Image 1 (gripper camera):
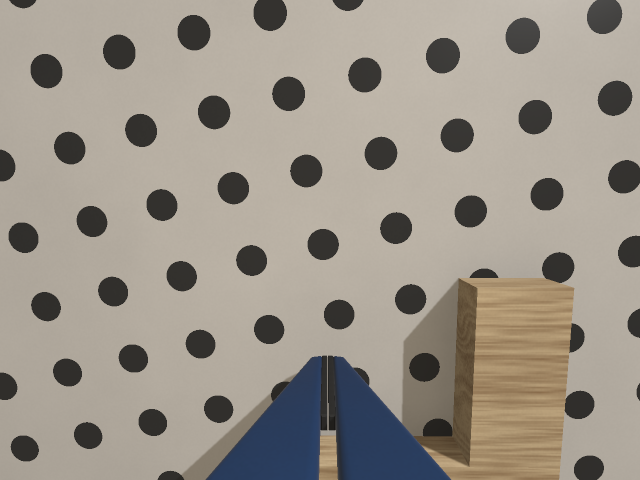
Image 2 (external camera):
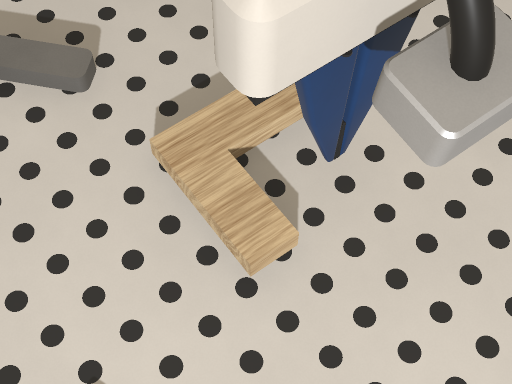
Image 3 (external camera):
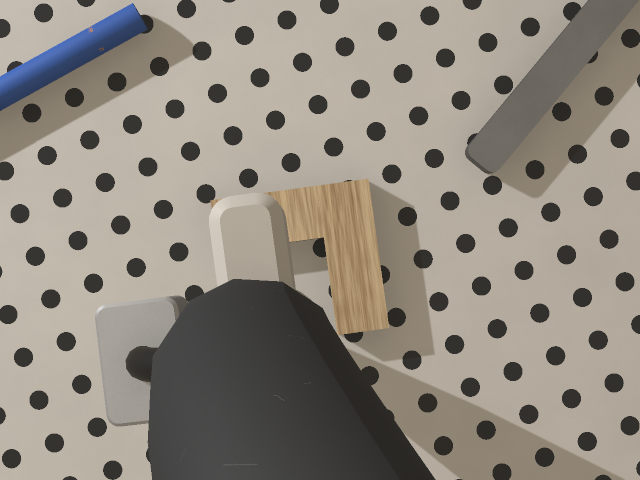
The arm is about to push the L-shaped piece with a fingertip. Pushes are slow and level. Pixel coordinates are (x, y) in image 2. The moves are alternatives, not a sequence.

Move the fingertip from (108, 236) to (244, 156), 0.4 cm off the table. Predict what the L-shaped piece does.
It slides along with almost no turn.

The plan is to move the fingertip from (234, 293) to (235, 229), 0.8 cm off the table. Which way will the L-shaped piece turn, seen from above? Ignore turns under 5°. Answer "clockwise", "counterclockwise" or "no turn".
counterclockwise

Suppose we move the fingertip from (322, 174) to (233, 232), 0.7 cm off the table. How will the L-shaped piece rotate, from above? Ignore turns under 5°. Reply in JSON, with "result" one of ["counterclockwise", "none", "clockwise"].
{"result": "clockwise"}

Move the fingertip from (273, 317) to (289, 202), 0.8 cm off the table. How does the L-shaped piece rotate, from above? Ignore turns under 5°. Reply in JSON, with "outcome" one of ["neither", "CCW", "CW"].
{"outcome": "CCW"}

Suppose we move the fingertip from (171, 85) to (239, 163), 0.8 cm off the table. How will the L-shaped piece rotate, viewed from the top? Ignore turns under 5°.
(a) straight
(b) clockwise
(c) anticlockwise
a

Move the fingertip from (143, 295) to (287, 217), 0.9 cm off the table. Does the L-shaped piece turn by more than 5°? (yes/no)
yes
